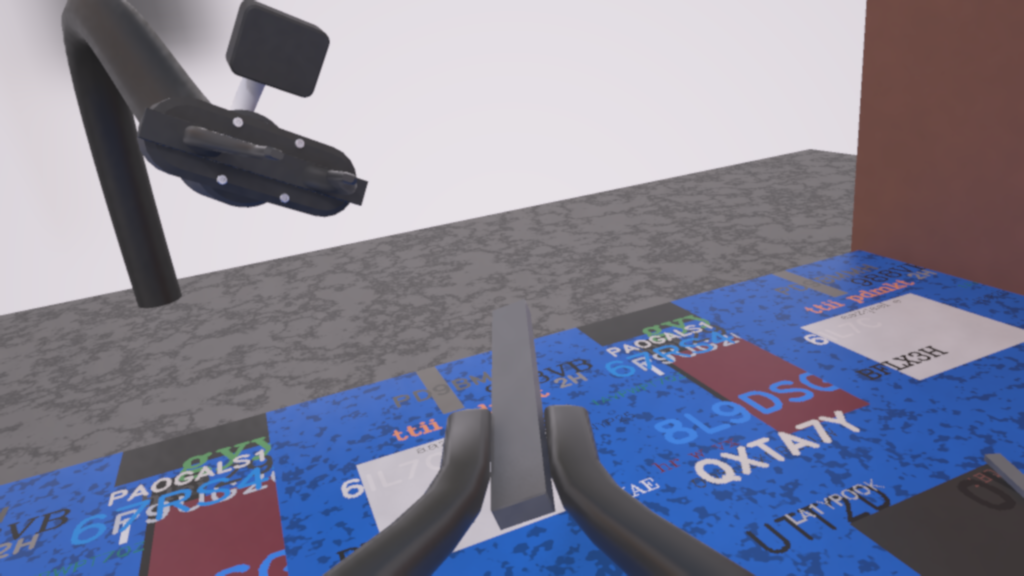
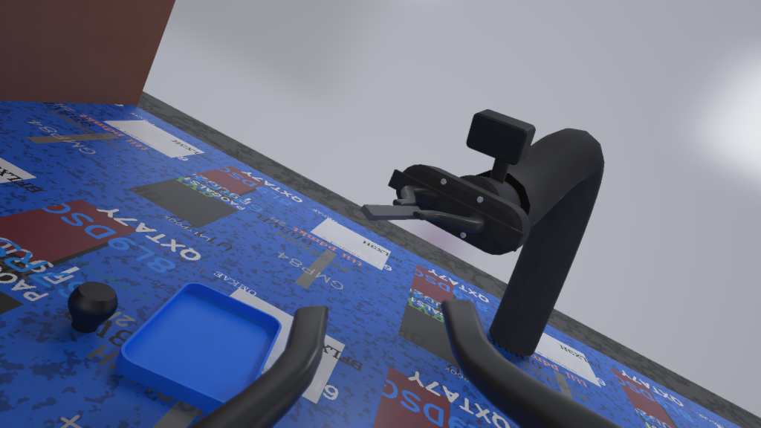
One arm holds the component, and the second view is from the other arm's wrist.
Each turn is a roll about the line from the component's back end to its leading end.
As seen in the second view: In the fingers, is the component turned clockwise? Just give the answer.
yes
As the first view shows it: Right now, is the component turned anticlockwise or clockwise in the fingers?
anticlockwise
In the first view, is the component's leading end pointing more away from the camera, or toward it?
away
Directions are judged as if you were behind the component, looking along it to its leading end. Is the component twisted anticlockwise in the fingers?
yes
